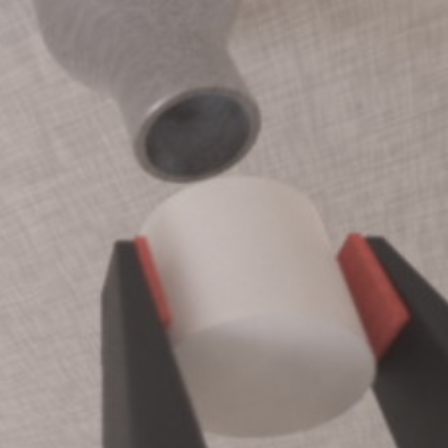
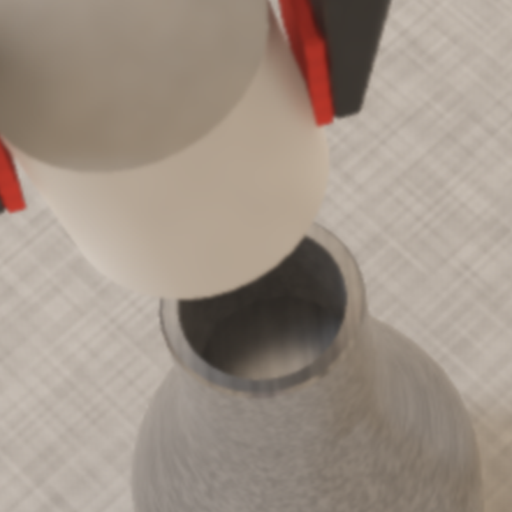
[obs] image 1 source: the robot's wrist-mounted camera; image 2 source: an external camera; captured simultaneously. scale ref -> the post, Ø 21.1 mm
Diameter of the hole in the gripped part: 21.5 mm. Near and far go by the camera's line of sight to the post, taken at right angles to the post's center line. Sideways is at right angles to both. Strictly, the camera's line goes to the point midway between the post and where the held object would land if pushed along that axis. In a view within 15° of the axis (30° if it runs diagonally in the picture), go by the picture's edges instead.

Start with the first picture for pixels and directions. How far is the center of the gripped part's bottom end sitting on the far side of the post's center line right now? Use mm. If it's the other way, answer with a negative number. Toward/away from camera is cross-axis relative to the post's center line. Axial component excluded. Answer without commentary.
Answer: -2.3
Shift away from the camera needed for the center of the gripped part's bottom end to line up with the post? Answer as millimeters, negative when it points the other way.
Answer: +2.3
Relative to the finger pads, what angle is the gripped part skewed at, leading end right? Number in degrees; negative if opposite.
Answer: +8
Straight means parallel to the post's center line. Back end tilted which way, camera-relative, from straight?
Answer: Toward the camera.
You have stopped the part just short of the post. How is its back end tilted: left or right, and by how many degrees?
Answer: Left, 6°
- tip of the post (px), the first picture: (196, 137)
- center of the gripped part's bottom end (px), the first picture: (226, 241)
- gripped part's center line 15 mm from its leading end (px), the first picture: (245, 321)
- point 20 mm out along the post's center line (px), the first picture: (232, 218)
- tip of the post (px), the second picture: (262, 301)
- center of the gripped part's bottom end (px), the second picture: (196, 176)
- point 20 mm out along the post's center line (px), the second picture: (238, 208)
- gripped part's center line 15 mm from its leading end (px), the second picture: (151, 95)
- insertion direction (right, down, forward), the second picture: [0.02, 0.44, 0.90]
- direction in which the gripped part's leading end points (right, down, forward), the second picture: [0.14, 0.41, 0.90]
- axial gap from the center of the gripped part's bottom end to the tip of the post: 26.1 mm
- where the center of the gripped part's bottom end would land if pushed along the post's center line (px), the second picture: (231, 301)
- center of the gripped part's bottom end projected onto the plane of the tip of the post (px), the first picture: (180, 132)
